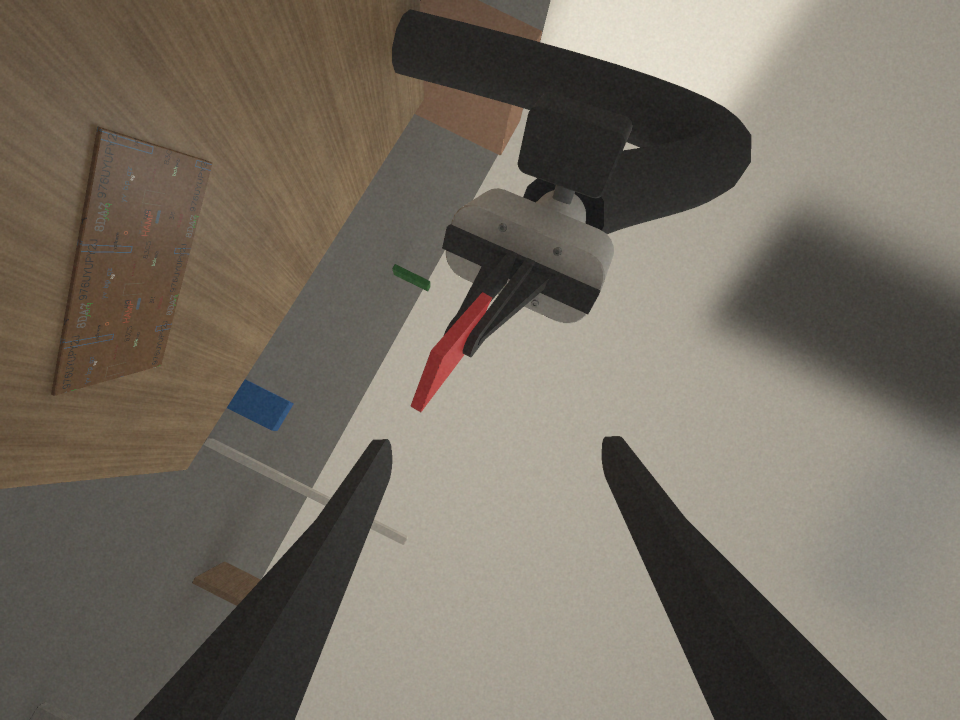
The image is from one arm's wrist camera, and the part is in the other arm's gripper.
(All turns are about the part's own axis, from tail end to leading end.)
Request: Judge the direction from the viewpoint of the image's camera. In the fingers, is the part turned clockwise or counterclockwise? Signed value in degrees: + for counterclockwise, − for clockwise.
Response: -5
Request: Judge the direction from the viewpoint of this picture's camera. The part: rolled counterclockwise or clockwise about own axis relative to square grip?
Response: Clockwise
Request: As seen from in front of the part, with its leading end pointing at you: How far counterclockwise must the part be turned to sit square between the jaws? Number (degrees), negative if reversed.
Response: 5
